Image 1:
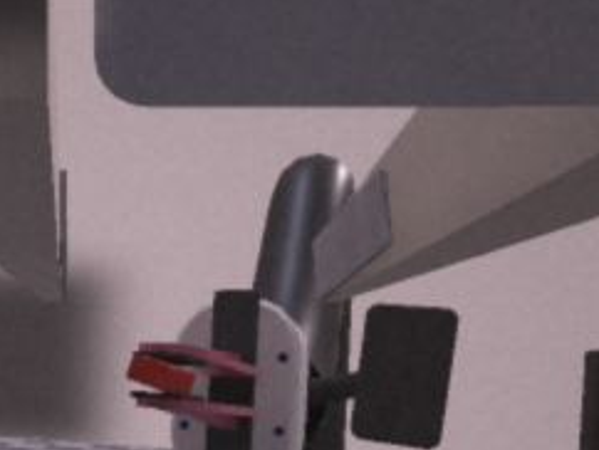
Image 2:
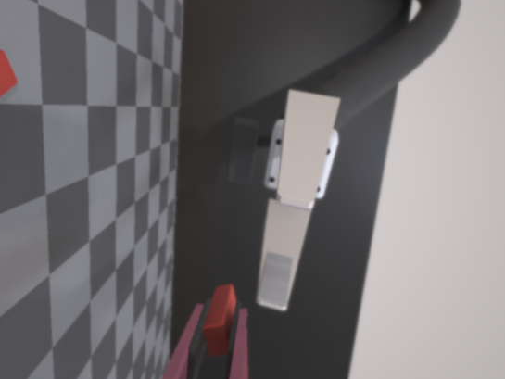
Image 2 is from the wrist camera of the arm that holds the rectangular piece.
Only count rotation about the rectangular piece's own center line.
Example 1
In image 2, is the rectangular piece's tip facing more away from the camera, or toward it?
away

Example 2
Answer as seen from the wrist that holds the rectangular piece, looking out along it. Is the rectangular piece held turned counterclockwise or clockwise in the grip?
counterclockwise

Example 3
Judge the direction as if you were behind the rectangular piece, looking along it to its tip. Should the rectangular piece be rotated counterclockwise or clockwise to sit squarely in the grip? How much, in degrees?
17° clockwise

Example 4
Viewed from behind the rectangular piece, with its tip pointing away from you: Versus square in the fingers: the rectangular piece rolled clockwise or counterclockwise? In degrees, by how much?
17° counterclockwise

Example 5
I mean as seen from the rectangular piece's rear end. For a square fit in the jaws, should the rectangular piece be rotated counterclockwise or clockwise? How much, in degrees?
17° clockwise
